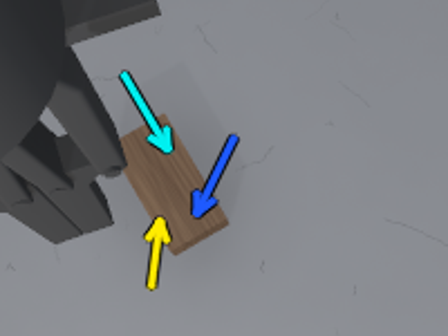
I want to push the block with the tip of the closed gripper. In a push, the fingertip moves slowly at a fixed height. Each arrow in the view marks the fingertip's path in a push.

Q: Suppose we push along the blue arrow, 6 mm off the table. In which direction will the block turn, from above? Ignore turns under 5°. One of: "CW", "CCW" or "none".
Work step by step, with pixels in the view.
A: The push goes from (233, 138) to (197, 213).
In the view, it goes mostly down.
The center of mass is at (169, 185).
The push's line passes right of the center of mass.
Pushing down, right of the center of mass, turns it clockwise.
Answer: CW
